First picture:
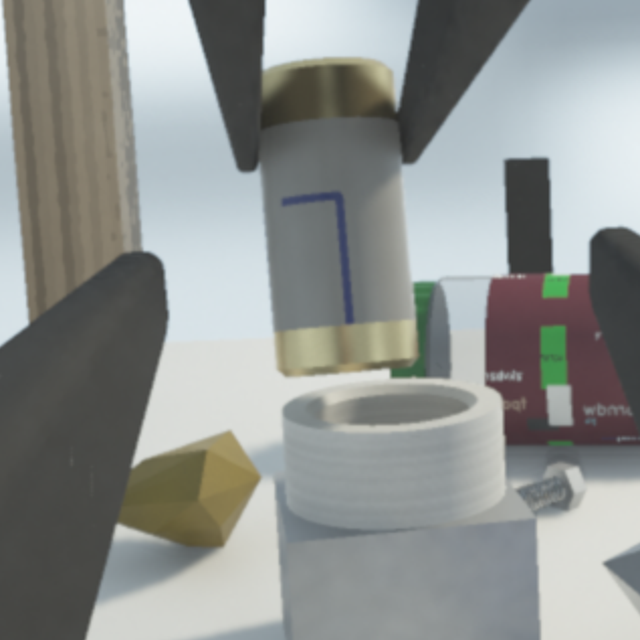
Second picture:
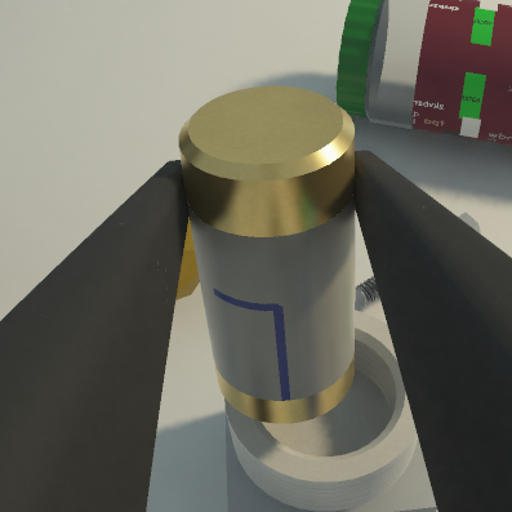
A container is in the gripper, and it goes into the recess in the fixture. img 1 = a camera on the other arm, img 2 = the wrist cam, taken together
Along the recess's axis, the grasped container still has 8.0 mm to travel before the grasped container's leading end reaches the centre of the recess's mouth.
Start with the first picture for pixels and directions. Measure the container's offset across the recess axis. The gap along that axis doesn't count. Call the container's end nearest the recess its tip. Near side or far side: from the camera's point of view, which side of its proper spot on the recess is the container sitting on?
Near side
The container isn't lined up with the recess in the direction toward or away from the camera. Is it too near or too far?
Too near
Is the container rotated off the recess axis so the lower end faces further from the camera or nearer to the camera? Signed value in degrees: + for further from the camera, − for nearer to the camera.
-11
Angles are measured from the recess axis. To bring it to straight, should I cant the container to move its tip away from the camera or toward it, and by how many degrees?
Tip away from the camera, 11°
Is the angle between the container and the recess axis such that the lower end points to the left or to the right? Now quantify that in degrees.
right, 2°
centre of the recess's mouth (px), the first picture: [391, 403]
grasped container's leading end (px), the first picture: [348, 371]
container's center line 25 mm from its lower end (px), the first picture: [338, 260]
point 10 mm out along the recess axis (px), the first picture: [389, 359]
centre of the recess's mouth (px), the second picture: [325, 388]
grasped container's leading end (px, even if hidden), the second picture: [286, 375]
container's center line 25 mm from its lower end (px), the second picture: [279, 298]
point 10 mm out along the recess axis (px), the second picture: [326, 368]
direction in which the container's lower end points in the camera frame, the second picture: [0.04, 0.84, 0.54]
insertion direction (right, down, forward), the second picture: [0.01, 0.72, 0.69]
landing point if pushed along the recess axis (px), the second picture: [287, 391]
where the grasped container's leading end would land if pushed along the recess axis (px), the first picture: [350, 406]
